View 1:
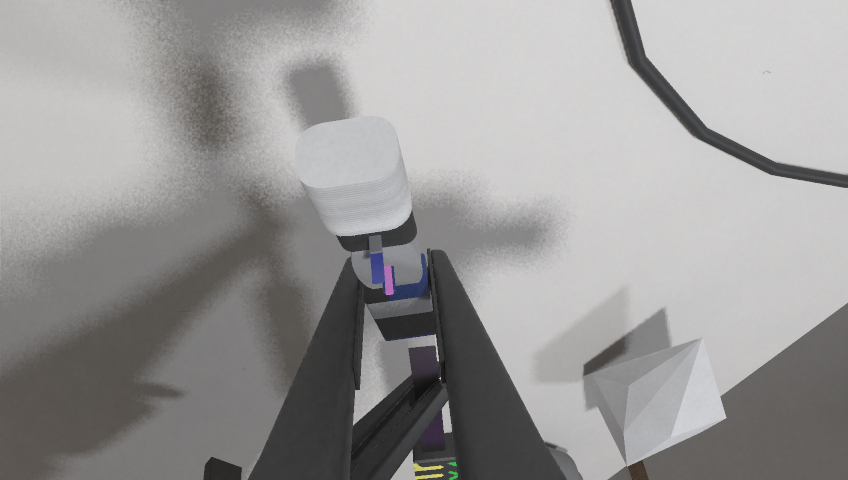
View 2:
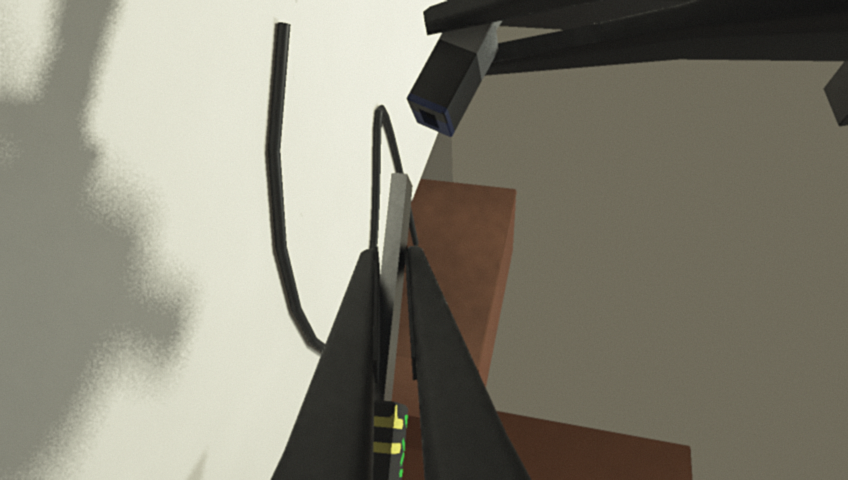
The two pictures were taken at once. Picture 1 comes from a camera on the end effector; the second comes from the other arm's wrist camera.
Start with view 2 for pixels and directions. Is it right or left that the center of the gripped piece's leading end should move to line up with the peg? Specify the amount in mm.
left, 4.6 mm

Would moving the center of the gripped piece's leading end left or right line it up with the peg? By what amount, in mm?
left, 4.6 mm

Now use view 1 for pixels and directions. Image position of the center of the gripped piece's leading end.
(410, 318)

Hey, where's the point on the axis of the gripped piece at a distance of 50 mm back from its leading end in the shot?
(370, 215)

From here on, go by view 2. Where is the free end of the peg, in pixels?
(402, 179)

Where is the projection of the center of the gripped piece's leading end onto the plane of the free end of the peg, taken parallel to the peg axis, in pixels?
(423, 176)

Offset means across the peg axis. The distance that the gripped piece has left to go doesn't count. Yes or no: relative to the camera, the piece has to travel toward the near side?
No

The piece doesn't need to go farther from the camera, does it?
Yes, it does.

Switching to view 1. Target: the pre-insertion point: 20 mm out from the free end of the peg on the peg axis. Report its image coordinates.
(414, 284)

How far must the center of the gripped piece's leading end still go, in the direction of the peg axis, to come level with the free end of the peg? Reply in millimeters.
13.8 mm

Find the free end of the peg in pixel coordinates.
(421, 341)

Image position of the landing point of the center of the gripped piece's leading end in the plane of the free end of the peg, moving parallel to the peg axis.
(415, 357)

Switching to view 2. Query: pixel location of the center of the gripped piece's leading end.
(429, 119)

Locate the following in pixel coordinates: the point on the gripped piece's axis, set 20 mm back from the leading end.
(470, 43)

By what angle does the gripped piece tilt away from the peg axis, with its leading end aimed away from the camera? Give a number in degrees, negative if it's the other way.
9

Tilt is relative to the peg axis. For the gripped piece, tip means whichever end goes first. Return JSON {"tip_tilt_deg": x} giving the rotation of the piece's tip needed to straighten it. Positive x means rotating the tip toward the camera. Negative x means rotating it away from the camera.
{"tip_tilt_deg": 9}

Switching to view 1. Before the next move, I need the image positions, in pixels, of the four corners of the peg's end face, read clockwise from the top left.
(407, 337), (434, 334), (435, 345), (408, 347)

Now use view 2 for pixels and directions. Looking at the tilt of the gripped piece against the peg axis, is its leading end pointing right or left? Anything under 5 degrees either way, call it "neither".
left

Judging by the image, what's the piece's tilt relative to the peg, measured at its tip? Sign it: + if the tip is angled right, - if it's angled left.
-22°

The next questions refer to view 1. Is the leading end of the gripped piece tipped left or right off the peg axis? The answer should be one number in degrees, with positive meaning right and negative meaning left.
5
